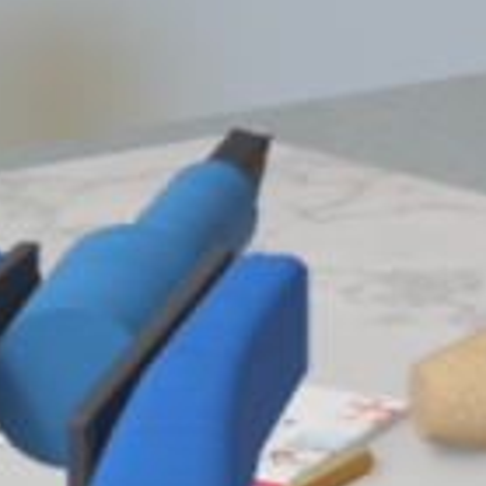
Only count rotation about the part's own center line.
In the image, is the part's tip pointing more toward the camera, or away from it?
Away
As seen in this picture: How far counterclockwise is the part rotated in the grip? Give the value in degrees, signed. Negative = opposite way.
-13
